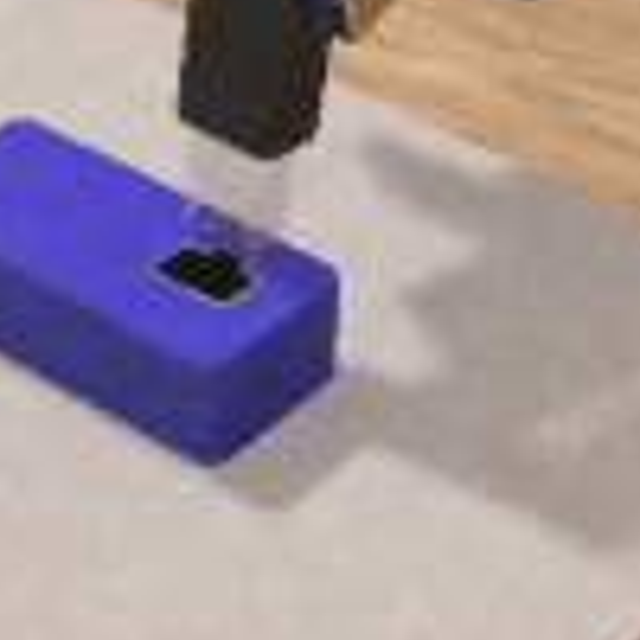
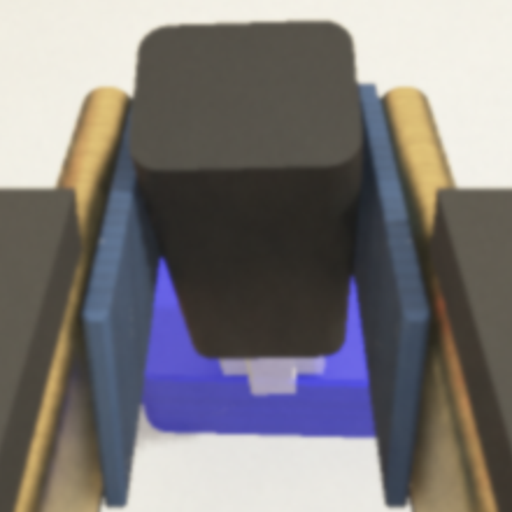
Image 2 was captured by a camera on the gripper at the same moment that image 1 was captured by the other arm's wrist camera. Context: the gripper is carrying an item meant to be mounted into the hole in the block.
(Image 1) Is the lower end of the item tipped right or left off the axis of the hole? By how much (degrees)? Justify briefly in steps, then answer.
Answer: Lower end at (232, 229)
30 mm back along its center line: (260, 19)
If it were straight, that would be at (230, 26)
The difference has a component of 30.4 px right
At about 8.13 px/mm, that's 30.4 / 8.13 = 3.7 mm
Its rear end leans asin(3.7 / 30) = 7° that way, so its lower end points left
=> 7° left

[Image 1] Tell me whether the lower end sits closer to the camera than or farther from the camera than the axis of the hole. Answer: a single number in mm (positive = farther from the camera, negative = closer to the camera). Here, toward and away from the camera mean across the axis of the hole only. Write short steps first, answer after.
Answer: Image 1: lower end at (232, 229), hole at (205, 274)
Image 2: lower end at (273, 345), hole at (250, 279)
Let g be the gap along the axis, d the offset away from image 1's camera, and s the offset to the right in image 1
s ≈ 3.7 mm
In image 1 it looks 5.9 mm out along the axis: 0.81 g + 0.59 d - 0.01 s = 5.9
In image 2 it looks -7.5 mm out along the axis: 0.48 g - 0.68 d - 0.55 s = -7.5
Solving: g = 1.0 mm, d = 8.7 mm
=> 8.7

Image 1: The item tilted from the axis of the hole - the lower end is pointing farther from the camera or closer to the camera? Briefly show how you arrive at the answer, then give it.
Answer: If it were straight, the item would be seen about 55° from end-on
It's seen about 60° from end-on
Its rear end leans 60 - 55 = 5° farther from the camera, so its lower end points closer to the camera
=> Closer

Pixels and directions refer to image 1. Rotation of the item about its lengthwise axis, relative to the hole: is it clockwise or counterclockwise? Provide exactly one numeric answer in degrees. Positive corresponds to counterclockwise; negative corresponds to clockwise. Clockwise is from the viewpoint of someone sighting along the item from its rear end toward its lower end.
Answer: 2
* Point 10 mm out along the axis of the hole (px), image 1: (203, 209)
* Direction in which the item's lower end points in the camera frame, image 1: [-0.16, 0.78, 0.61]
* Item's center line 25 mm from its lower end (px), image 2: (264, 264)
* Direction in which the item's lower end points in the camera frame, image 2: [0.05, 0.60, 0.80]
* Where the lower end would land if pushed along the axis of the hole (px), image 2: (273, 349)
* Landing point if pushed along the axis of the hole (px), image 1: (232, 235)

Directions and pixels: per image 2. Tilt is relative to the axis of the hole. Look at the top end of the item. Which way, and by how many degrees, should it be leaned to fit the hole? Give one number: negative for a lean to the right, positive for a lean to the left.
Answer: -3°

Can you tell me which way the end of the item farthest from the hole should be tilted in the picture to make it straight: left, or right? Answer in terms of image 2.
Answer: Right
